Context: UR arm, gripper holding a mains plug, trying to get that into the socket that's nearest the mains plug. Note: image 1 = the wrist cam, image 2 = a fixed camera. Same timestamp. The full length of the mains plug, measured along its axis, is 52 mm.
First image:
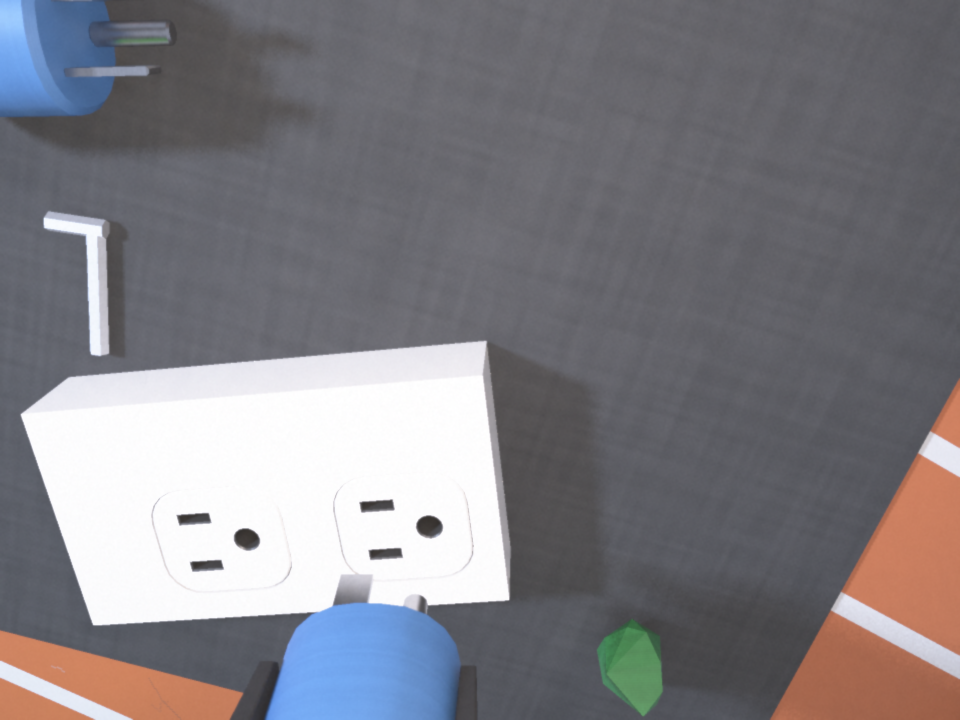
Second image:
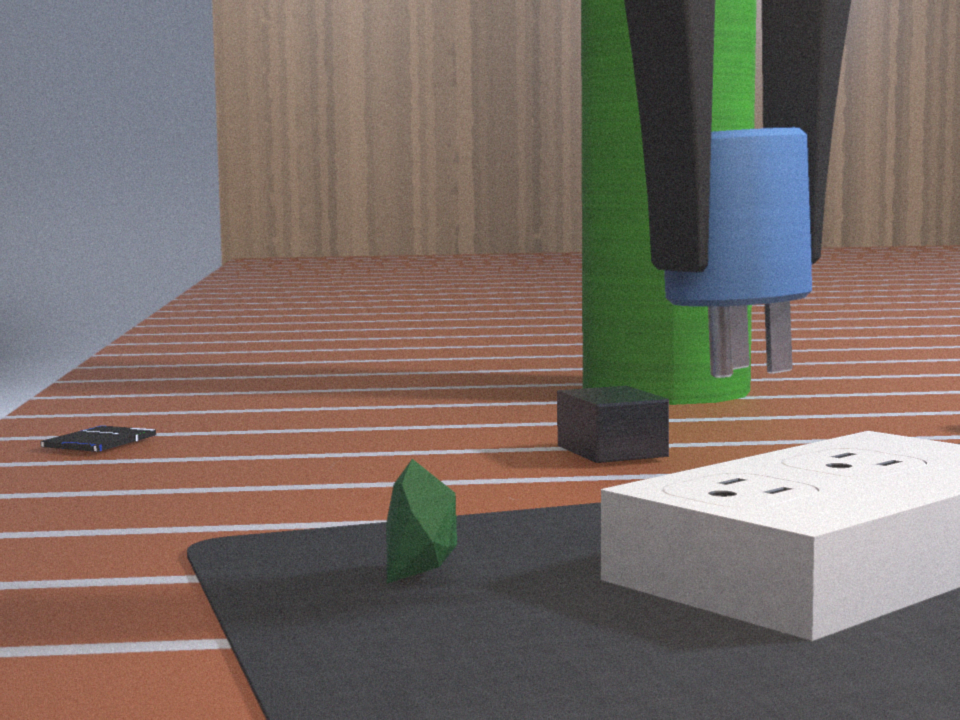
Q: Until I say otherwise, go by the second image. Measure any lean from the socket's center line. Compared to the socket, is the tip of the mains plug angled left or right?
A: Right.
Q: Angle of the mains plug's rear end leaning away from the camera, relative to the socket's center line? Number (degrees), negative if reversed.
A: 1
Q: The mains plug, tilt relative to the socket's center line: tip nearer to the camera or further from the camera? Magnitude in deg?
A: Nearer, 1°
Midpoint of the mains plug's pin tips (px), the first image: (386, 601)
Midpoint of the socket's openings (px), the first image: (403, 528)
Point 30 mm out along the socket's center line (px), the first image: (382, 616)
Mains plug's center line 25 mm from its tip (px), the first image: (367, 701)
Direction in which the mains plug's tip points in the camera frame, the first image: [0.02, -0.41, 0.91]
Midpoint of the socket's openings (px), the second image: (739, 489)
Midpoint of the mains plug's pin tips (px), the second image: (741, 373)
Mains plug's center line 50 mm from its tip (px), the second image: (732, 140)
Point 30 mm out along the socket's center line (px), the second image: (741, 353)
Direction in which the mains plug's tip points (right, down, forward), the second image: [0.06, 0.99, 0.11]
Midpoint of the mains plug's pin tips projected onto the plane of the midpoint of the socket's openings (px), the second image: (740, 489)
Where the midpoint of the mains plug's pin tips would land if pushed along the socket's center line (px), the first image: (403, 528)
